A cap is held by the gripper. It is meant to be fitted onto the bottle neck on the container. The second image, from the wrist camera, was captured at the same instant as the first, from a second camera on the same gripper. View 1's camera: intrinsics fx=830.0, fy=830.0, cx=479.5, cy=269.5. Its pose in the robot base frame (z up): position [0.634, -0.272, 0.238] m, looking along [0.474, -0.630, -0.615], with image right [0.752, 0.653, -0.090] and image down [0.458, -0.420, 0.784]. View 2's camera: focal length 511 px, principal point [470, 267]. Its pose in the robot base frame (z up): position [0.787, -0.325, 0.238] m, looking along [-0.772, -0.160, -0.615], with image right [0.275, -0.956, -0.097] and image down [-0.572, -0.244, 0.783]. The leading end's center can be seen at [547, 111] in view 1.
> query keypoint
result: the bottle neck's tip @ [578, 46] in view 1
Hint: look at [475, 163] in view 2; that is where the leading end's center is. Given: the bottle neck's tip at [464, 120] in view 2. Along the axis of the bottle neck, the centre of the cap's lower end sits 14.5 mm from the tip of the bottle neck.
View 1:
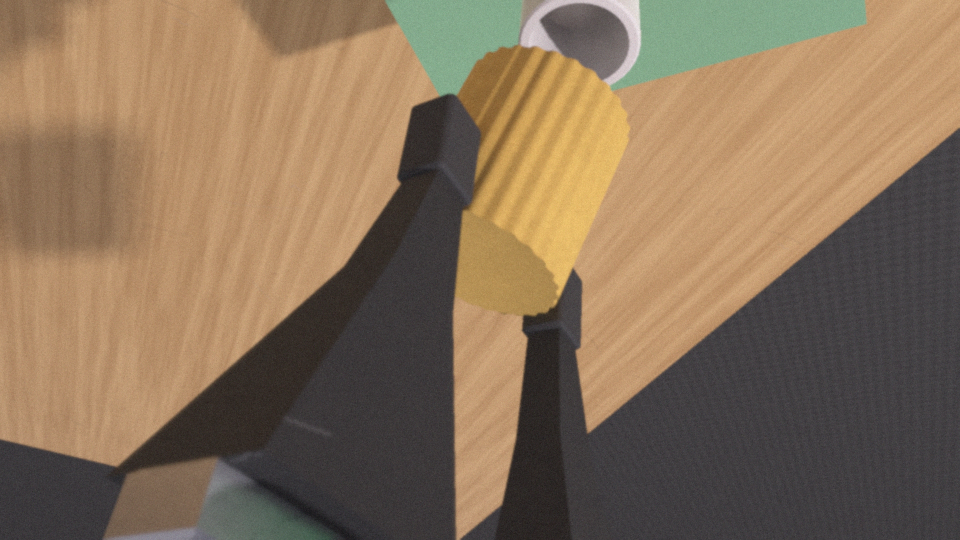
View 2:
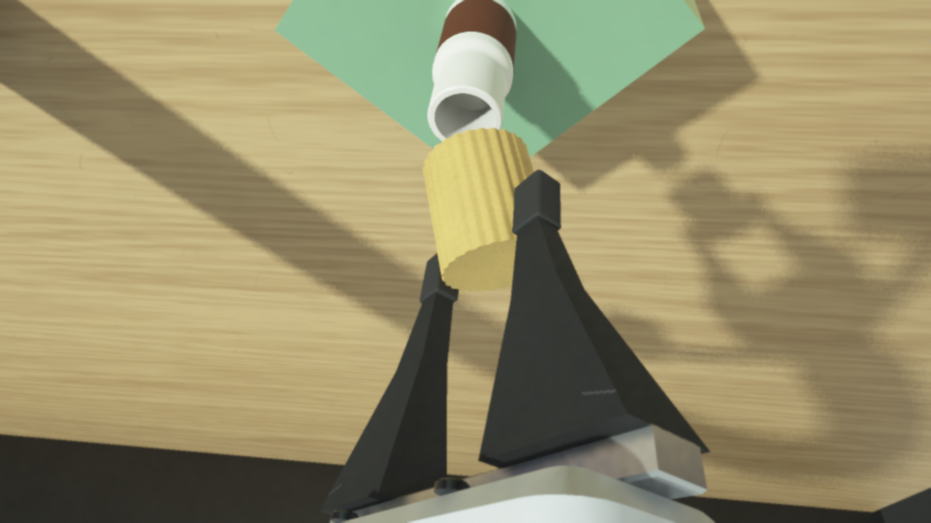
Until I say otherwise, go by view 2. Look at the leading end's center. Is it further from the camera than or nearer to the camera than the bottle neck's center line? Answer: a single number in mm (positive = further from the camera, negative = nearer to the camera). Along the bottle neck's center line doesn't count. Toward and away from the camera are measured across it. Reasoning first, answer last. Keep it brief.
View 2: leading end at [475, 163], bottle neck at [464, 120]
View 1: leading end at [547, 111], bottle neck at [578, 46]
Let g be the gap along the axis, d the offset away from view 2's camera, and s the offset to the right in view 2
s ≈ 4.8 mm
In view 2 it looks 10.6 mm out along the axis: 0.59 g + 0.81 d - 0.02 s = 10.6
In view 1 it looks 10.5 mm out along the axis: 0.6 g - 0.47 d + 0.65 s = 10.5
Solving: g = 14.4 mm, d = 2.7 mm
Answer: 2.7

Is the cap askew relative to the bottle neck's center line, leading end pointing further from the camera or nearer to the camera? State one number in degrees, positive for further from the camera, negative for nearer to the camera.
-12

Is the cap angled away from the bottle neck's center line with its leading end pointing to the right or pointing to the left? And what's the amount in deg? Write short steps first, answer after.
Leading end at [475, 163]
30 mm back along its center line: [498, 261]
If it were straight, that would be at [463, 247]
The difference has a component of 37.4 px to the right
At about 4.14 px/mm, that's 37.4 / 4.14 = 9.0 mm
Its tail end leans asin(9.0 / 30) = 17° that way, so its leading end points to the left
Answer: 17 degrees left
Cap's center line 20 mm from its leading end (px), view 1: [500, 203]
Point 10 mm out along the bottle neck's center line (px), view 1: [577, 83]
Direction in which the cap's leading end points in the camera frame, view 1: [0.41, -0.80, 0.44]
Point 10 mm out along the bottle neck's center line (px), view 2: [460, 142]
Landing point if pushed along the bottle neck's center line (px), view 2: [480, 130]
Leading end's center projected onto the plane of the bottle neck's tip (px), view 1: [550, 57]

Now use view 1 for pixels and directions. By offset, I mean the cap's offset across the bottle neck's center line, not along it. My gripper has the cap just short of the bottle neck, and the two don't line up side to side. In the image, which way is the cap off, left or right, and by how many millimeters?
Left, 4.9 mm
